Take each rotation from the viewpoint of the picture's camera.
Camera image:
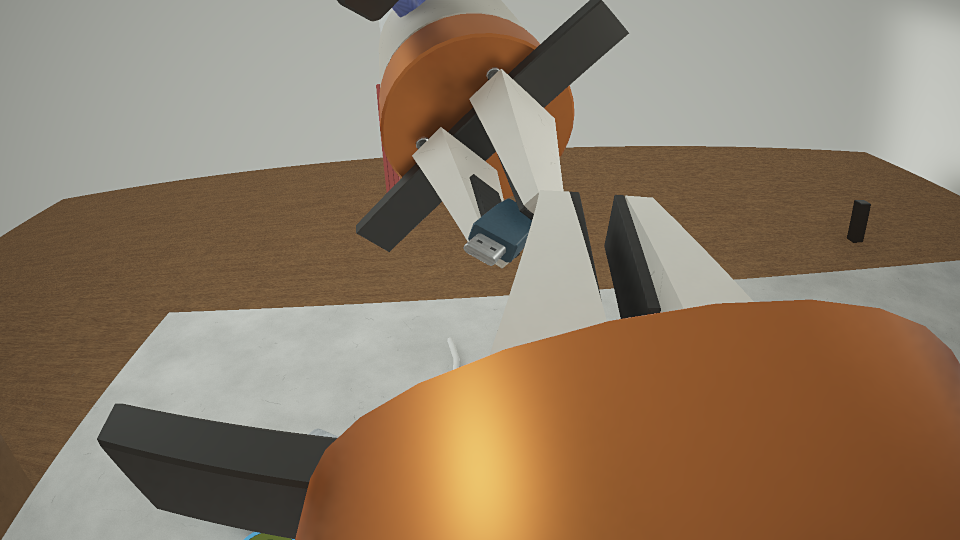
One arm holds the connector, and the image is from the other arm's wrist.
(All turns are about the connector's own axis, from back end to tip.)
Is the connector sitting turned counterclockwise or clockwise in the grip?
Counterclockwise
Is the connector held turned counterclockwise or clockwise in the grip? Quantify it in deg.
Counterclockwise, 23.9°
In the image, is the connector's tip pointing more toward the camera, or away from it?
Toward
